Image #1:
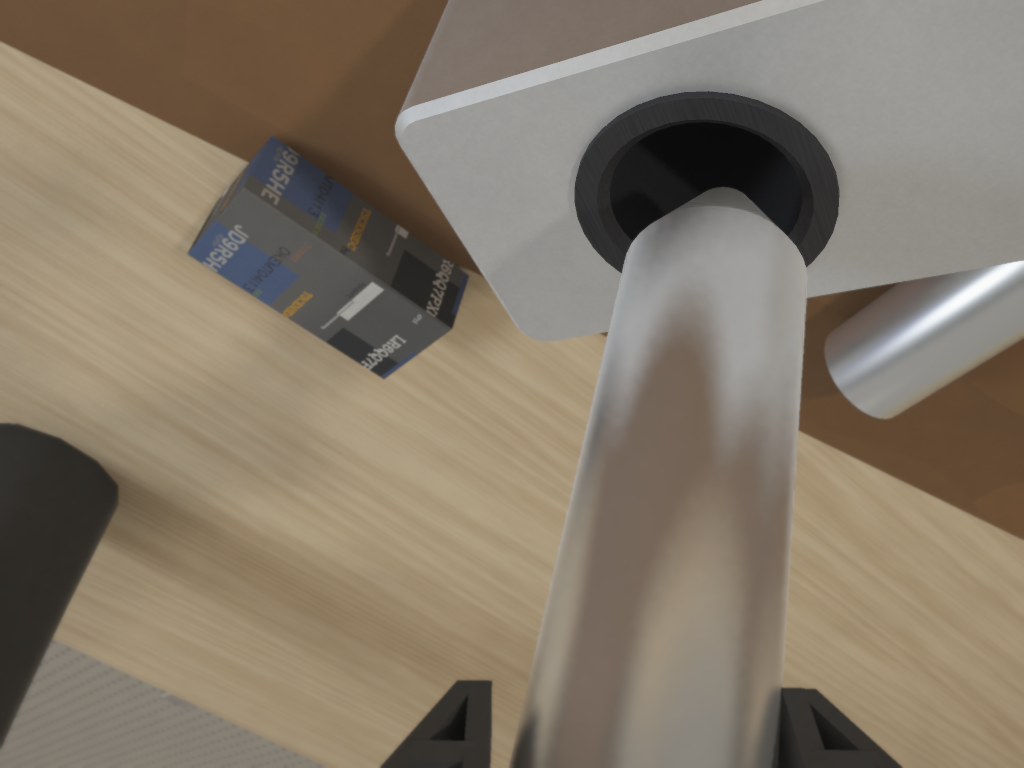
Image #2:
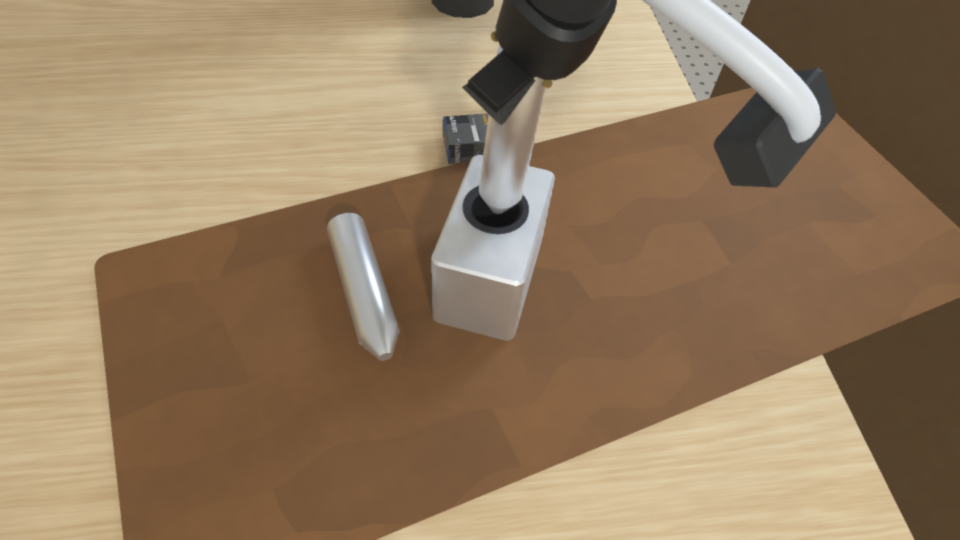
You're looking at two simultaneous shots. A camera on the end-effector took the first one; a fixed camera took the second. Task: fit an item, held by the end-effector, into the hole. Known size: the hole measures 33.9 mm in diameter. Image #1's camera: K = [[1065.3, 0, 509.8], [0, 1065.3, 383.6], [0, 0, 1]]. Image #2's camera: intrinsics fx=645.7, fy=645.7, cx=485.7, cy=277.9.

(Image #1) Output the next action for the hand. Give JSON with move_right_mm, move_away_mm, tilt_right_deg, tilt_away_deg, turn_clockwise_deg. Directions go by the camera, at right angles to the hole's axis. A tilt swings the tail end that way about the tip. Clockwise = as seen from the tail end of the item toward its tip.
{"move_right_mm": -3.6, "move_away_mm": 4.0, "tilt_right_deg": 1, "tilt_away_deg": 2, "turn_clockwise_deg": 0}
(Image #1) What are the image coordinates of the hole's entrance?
(702,207)
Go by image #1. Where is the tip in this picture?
(723,210)
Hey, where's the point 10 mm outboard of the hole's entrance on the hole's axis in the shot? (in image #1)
(697,246)
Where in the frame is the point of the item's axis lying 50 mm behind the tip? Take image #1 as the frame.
(690,434)
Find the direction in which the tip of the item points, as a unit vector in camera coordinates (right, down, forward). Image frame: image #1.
[0.22, -0.74, 0.64]
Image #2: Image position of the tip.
(497,208)
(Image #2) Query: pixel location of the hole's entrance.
(496,206)
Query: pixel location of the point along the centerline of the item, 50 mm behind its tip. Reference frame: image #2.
(507,154)
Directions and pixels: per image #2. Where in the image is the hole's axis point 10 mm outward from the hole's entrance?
(497,197)
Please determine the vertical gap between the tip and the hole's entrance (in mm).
5 mm
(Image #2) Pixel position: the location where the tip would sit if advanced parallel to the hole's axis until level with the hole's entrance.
(497,212)
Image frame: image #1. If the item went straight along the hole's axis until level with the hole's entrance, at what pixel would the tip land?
(725,192)
